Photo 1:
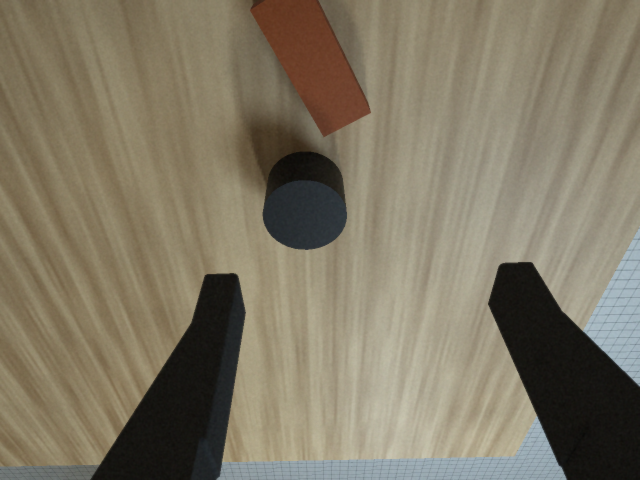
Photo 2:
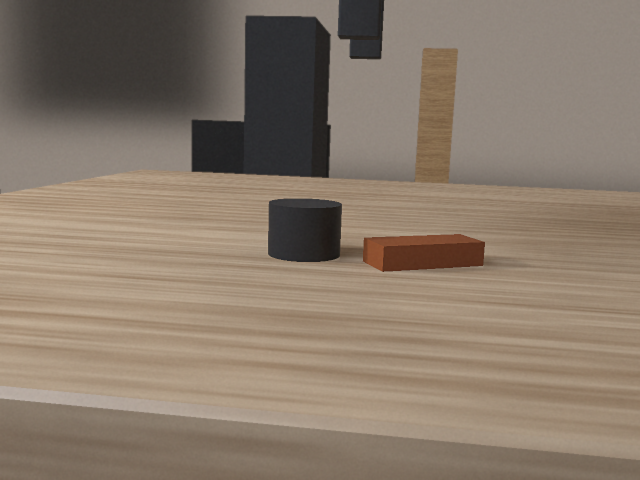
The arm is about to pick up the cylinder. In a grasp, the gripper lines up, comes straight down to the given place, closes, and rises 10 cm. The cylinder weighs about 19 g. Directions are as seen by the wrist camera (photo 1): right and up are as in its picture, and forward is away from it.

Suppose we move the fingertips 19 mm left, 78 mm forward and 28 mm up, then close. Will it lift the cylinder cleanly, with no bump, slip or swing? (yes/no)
yes

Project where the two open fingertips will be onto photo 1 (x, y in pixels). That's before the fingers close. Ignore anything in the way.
(230, 205) and (375, 199)

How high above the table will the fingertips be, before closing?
11 mm
